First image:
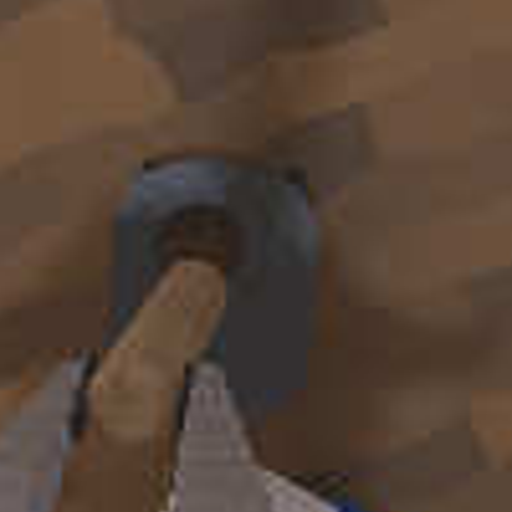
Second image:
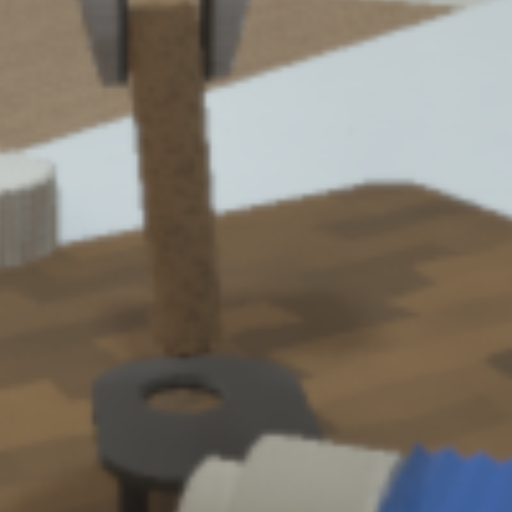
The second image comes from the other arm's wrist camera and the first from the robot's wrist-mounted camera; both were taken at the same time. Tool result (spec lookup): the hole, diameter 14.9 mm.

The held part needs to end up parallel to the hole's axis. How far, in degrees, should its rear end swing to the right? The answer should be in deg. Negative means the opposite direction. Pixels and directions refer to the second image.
3.9

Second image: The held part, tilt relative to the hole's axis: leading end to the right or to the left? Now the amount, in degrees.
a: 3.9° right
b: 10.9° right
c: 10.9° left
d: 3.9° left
a

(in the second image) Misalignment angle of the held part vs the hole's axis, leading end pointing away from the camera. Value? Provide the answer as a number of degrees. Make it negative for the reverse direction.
0.9

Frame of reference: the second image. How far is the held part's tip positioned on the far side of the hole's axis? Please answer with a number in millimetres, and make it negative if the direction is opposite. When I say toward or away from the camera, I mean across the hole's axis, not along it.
-5.2

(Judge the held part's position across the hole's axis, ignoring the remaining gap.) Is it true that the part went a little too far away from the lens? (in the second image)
No
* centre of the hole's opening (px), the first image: [200, 249]
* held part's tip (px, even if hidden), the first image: [194, 291]
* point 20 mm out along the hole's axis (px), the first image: [191, 275]
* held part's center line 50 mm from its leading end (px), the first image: [143, 379]
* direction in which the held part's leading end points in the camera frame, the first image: [0.06, -0.27, 0.96]
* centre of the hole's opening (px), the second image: [183, 392]
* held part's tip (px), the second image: [188, 346]
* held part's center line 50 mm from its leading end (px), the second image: [166, 73]
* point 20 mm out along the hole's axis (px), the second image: [184, 290]
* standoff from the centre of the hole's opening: 11.3 mm
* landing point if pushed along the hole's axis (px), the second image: [187, 404]
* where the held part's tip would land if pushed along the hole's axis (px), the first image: [199, 276]

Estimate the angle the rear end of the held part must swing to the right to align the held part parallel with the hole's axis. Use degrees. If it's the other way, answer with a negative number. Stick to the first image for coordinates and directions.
4.0

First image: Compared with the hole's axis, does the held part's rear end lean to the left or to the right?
left
